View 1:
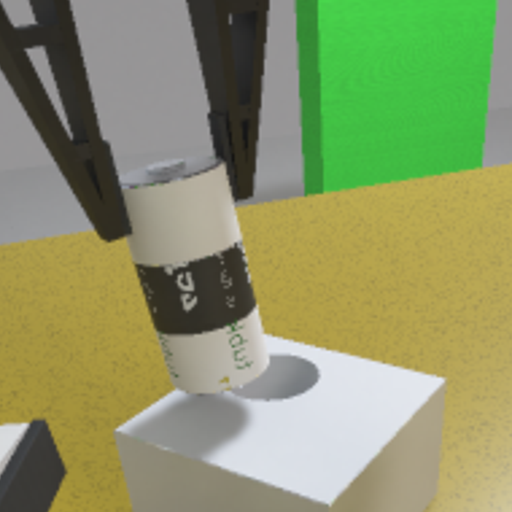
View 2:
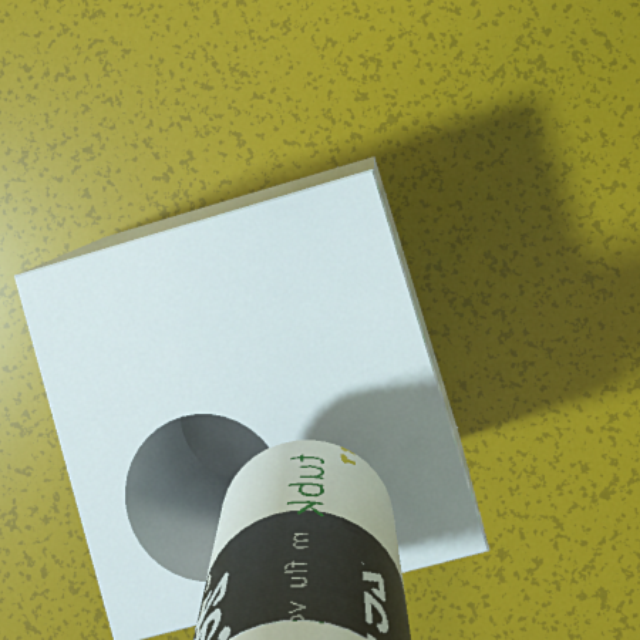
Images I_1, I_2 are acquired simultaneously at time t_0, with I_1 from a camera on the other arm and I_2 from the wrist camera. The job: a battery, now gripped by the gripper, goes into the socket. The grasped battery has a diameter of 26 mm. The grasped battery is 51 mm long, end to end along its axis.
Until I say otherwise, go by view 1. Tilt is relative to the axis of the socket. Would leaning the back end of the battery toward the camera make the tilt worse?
No
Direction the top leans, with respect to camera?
Away from the camera.
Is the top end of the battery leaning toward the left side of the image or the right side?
Left side
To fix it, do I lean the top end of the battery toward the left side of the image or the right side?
Right side
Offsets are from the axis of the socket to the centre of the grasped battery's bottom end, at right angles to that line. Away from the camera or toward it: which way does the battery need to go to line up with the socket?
away
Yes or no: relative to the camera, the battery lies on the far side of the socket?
No
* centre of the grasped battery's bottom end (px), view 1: (220, 370)
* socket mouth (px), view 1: (271, 376)
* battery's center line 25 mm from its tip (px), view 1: (195, 278)
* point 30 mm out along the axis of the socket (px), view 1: (262, 274)
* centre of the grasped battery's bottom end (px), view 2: (307, 520)
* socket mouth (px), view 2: (205, 497)
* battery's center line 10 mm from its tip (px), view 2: (305, 570)
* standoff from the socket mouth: 9 mm
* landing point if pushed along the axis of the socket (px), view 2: (313, 487)
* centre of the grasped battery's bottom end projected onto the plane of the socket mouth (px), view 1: (225, 402)
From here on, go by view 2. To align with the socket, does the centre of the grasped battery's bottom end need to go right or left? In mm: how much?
16 mm left
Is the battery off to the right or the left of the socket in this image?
The right
